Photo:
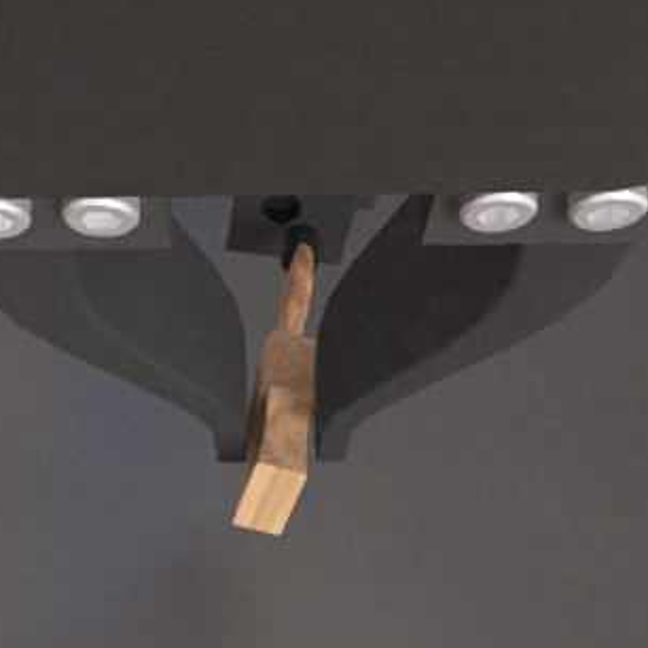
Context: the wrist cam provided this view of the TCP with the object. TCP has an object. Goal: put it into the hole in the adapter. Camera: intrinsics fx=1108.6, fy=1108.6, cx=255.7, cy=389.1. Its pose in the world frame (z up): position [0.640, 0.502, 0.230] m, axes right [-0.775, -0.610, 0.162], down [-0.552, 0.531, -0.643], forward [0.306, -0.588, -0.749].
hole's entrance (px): (281, 209)
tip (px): (303, 237)
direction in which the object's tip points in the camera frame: [0.11, -0.70, 0.71]
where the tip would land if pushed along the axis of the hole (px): (301, 212)
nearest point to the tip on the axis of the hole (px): (282, 234)
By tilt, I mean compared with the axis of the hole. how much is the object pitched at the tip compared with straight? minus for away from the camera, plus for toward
-2°
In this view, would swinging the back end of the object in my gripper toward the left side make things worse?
Yes
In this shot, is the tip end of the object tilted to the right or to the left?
It's tilted to the right.
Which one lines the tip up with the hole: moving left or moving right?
left
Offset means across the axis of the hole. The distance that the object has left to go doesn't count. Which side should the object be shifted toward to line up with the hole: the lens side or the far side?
the lens side
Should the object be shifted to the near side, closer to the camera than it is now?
Yes
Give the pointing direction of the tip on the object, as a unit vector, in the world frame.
[0.52, -0.85, -0.06]
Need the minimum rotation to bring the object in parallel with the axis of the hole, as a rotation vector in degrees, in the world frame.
[0, -1, 7]
